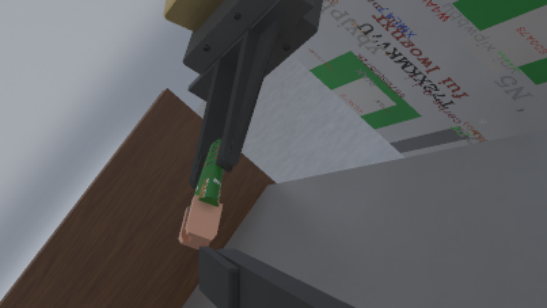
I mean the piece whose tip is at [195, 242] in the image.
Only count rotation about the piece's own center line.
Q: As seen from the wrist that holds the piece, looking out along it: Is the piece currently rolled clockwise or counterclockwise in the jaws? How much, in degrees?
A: Clockwise, 16°
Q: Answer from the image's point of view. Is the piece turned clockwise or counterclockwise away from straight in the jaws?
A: Counterclockwise
